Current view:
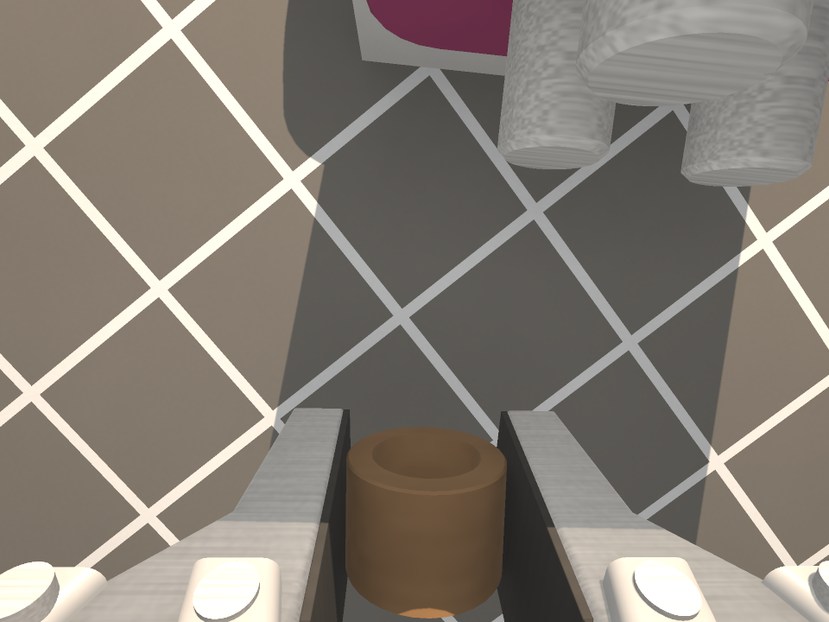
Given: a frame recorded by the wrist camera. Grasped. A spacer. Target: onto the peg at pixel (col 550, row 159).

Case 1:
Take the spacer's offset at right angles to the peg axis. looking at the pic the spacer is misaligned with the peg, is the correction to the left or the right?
to the right

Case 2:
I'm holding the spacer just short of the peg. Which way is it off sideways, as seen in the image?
Left.

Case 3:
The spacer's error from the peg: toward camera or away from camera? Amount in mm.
Toward camera, 5.2 mm.

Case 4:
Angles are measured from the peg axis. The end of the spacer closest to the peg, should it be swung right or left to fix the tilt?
It should be swung right.

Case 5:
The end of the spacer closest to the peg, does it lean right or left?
It leans left.
